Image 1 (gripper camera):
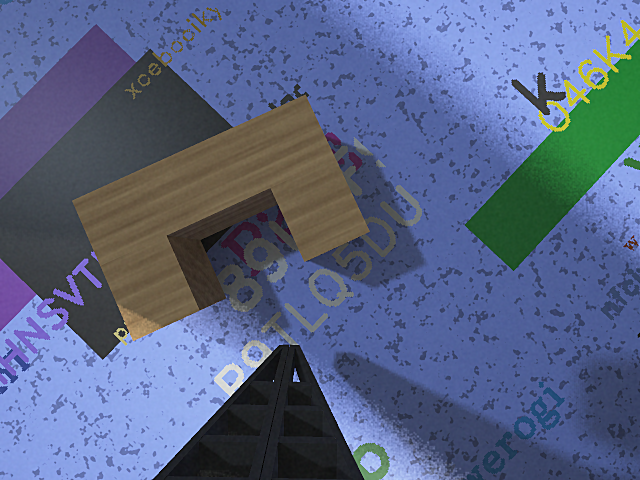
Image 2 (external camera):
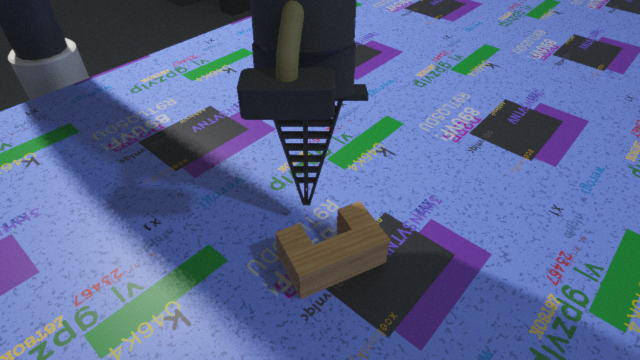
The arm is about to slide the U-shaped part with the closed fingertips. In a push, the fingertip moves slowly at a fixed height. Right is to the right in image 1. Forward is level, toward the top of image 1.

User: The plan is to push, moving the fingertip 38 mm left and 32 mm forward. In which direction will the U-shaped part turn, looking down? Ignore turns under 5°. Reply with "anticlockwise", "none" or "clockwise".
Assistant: clockwise

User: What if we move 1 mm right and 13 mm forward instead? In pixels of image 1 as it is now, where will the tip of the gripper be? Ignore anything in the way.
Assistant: (291, 315)

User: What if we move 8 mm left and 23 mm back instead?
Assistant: (265, 423)

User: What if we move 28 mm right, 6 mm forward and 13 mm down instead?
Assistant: (367, 329)

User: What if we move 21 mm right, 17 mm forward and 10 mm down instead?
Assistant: (347, 300)
